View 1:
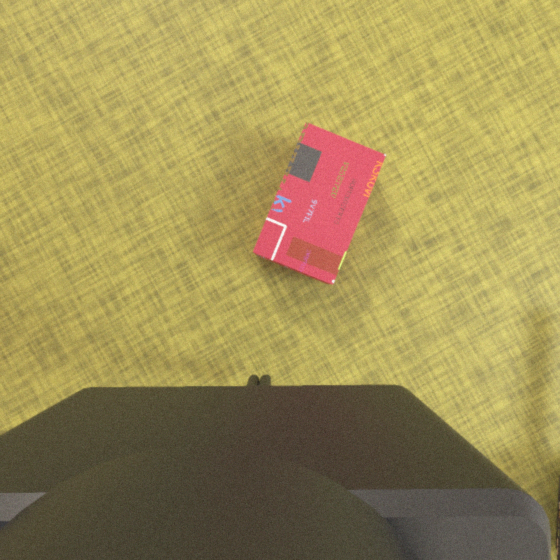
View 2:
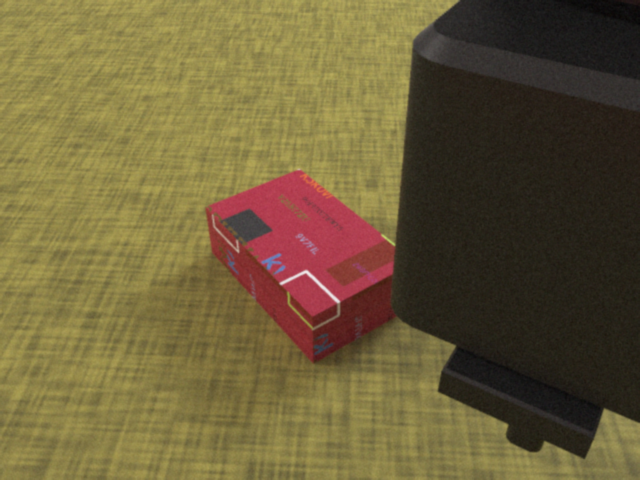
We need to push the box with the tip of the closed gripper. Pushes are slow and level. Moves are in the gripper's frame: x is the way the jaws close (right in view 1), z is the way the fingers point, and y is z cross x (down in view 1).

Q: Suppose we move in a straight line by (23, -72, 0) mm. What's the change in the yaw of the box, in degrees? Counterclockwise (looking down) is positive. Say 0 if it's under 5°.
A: 0

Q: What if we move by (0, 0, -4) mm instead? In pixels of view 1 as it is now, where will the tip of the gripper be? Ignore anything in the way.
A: (259, 386)
